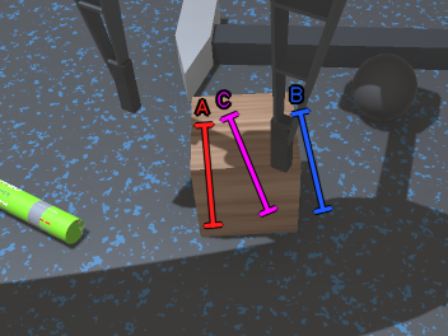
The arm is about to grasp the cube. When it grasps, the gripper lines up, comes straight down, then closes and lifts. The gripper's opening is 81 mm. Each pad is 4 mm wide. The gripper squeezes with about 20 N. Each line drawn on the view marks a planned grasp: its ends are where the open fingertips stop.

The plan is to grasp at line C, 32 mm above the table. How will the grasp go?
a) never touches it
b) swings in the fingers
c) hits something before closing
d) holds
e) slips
d
